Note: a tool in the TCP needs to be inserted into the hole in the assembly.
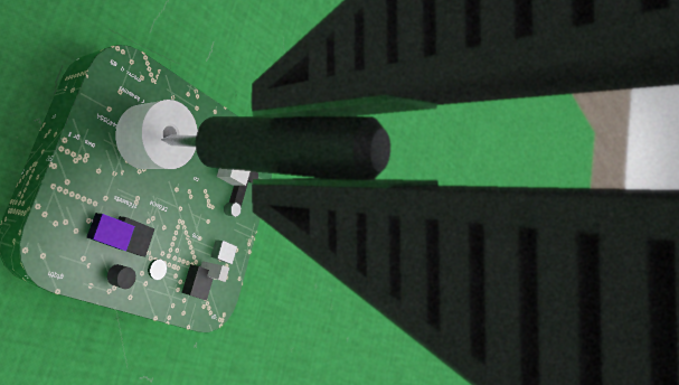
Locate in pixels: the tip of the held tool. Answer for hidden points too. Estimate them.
(161, 139)
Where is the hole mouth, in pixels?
(171, 134)
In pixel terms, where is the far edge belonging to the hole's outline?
(178, 133)
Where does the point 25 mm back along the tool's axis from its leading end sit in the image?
(238, 143)
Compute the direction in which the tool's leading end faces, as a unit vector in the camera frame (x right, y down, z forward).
[-0.71, -0.05, 0.70]
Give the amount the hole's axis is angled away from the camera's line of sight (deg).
37°
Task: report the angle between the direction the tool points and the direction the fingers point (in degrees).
6°
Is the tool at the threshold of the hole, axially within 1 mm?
yes
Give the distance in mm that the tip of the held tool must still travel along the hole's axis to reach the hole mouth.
0.2 mm
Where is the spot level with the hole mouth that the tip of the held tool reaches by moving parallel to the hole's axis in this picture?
(161, 139)
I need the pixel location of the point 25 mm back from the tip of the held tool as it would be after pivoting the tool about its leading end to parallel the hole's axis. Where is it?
(231, 134)
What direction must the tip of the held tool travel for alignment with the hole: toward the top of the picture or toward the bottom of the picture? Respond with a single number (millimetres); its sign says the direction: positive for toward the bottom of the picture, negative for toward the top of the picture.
-1.1
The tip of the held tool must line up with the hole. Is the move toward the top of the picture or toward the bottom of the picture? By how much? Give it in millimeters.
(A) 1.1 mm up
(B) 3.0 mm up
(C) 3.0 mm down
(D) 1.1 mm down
A
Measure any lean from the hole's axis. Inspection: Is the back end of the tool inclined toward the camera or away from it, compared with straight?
The back end is inclined 4° away from the camera.
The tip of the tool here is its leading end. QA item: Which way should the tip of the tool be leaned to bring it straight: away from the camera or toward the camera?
The tip should be leaned 4° away from the camera.
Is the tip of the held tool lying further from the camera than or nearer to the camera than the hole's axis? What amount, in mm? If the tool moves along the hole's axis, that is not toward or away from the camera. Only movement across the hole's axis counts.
nearer, 3.1 mm
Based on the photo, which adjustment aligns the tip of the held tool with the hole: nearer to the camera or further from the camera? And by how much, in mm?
further, 3.1 mm
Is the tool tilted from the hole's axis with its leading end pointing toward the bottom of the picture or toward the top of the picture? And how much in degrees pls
up, 5°
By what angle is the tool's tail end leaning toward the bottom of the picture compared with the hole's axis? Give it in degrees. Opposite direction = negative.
5
